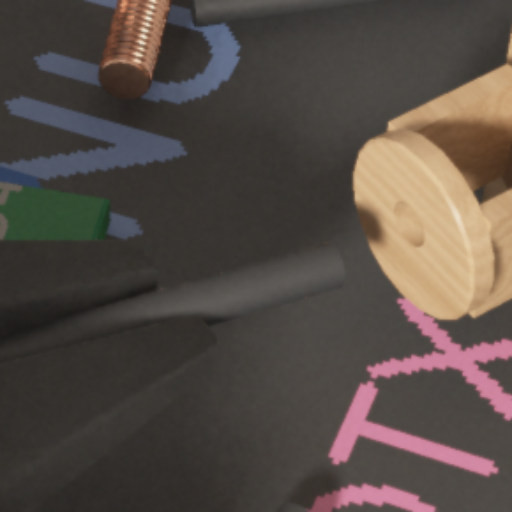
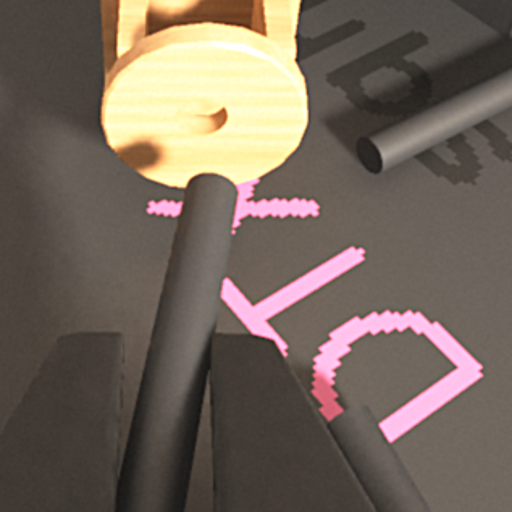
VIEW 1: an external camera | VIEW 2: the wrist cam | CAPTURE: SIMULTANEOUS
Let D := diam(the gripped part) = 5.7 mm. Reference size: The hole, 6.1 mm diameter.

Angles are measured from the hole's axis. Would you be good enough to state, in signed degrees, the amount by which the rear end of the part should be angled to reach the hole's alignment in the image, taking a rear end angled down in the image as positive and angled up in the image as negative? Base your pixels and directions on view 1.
+10°

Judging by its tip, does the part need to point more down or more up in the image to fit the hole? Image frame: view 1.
up

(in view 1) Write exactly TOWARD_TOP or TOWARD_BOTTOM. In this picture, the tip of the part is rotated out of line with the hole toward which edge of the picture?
TOWARD_BOTTOM

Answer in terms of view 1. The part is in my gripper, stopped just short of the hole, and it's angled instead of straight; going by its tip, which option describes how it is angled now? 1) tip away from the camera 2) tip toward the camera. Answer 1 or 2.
2

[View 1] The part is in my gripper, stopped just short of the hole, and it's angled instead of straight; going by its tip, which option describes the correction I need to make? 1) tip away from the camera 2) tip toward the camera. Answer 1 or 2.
1

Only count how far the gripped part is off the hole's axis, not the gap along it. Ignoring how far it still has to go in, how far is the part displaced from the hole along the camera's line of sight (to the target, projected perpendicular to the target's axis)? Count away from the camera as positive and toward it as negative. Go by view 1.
-1.1 mm

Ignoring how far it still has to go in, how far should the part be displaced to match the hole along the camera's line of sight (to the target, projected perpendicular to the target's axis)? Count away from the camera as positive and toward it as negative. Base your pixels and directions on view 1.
+1.1 mm
